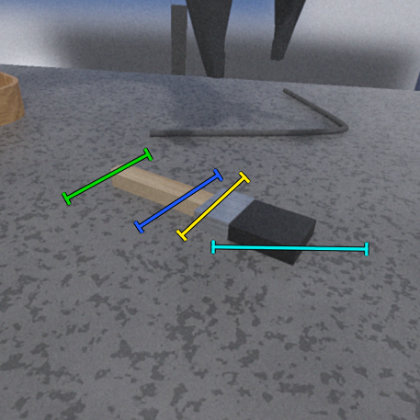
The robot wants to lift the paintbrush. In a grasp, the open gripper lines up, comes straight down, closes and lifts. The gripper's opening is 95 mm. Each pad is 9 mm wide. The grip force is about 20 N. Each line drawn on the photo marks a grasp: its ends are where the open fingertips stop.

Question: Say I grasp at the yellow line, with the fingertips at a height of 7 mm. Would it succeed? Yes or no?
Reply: Yes
